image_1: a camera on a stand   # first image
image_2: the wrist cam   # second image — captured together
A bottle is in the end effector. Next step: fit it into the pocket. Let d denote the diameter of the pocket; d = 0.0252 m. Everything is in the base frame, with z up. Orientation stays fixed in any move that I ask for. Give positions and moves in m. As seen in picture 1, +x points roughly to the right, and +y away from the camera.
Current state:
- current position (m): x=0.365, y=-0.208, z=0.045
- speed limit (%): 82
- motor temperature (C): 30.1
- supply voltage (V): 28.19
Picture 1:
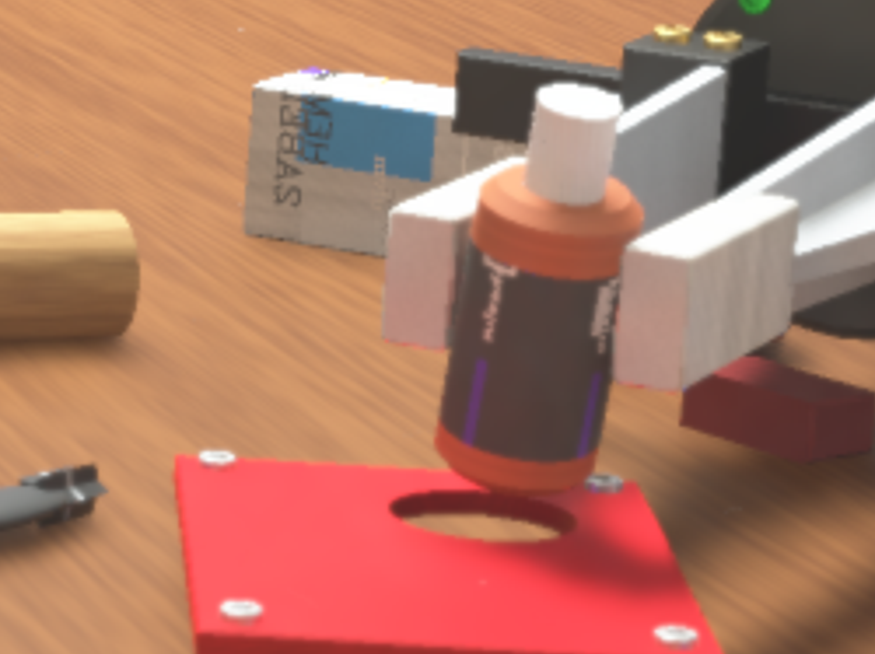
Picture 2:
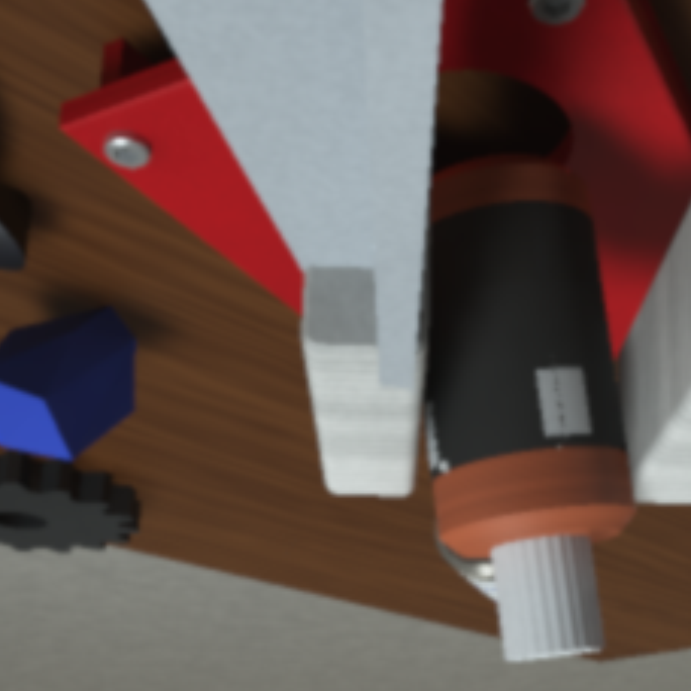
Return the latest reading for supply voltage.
28.19 V
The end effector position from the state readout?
x=0.365, y=-0.208, z=0.045
